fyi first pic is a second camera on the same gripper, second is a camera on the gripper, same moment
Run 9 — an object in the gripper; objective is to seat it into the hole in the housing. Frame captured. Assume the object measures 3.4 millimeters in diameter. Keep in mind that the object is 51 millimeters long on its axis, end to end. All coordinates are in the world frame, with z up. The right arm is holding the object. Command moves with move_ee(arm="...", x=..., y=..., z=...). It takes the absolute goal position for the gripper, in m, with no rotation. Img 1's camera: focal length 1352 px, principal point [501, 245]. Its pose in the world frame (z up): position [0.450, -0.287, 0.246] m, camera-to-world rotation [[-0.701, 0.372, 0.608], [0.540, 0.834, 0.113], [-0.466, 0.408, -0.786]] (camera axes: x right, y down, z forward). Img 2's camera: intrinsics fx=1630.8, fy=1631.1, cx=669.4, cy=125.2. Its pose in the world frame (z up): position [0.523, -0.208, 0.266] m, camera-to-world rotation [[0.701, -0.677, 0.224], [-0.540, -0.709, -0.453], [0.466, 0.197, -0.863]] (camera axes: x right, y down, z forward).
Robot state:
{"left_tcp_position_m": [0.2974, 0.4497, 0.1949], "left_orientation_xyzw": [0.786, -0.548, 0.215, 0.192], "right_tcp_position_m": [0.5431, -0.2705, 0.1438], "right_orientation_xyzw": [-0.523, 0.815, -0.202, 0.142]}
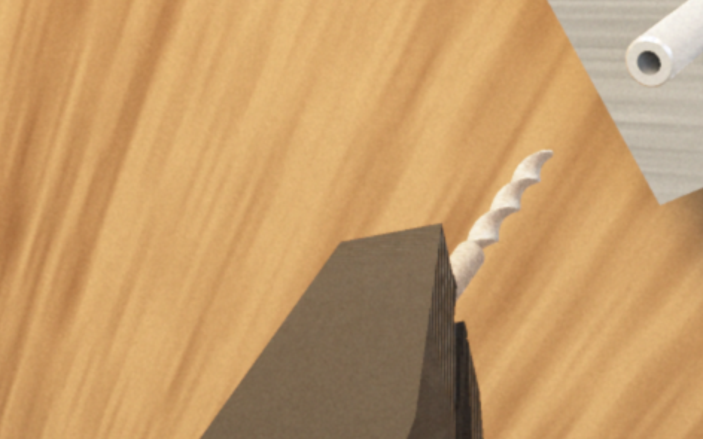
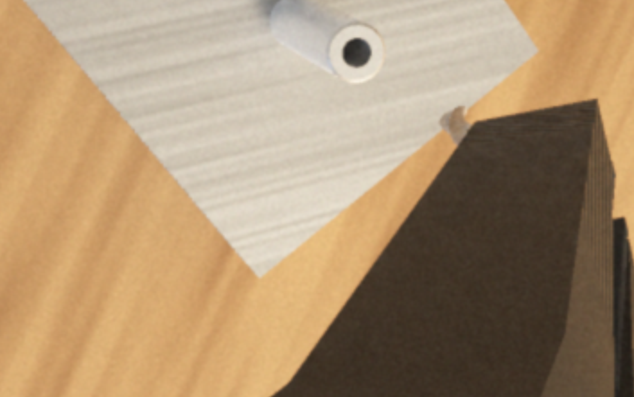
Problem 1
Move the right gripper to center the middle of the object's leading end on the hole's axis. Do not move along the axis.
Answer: move_ee(arm="right", x=0.5447, y=-0.2712, z=0.1438)

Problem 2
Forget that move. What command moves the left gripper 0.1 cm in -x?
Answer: move_ee(arm="left", x=0.2964, y=0.4497, z=0.1949)
